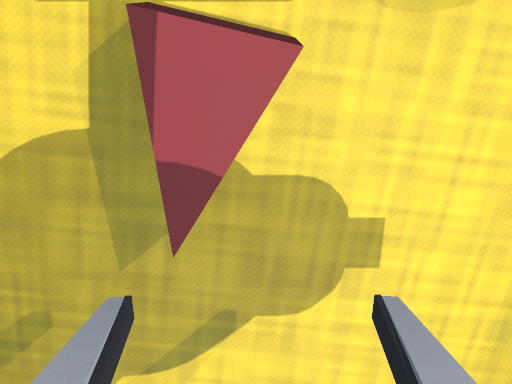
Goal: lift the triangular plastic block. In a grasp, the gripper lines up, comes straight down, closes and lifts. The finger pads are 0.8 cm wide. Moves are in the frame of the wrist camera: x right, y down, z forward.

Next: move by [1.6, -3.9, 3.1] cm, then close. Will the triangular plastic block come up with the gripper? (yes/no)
no
